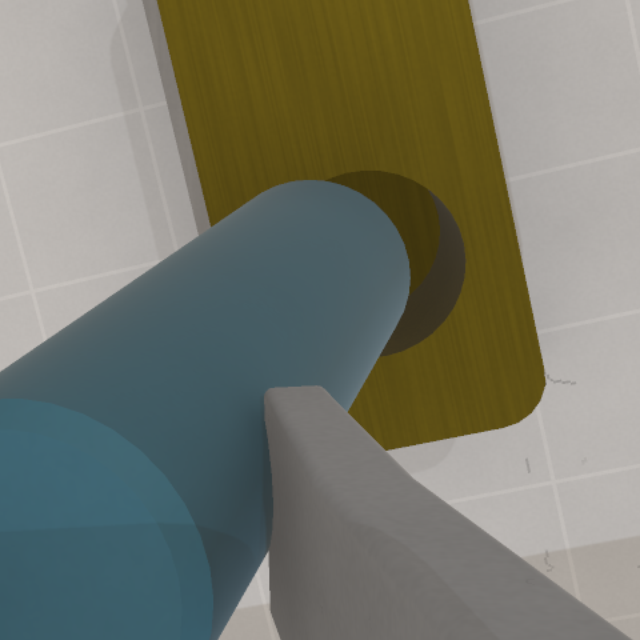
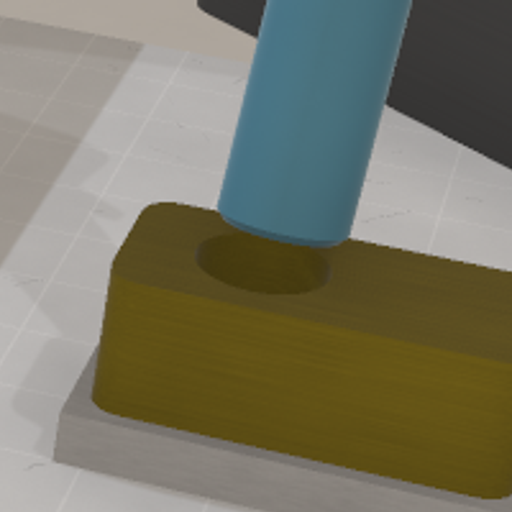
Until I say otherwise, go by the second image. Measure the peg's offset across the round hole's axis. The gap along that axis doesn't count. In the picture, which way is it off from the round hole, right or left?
right

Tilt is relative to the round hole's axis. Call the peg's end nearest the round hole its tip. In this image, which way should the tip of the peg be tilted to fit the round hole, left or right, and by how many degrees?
Right, 3 degrees

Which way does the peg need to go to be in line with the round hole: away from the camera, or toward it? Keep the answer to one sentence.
It needs to go toward the camera.

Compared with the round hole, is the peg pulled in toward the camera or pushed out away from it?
Pushed out

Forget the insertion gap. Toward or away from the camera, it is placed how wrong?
Too far away from the camera

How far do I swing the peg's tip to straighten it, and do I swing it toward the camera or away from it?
12°, away from the camera

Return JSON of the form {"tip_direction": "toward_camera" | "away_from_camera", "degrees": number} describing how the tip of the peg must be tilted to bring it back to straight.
{"tip_direction": "away_from_camera", "degrees": 12}
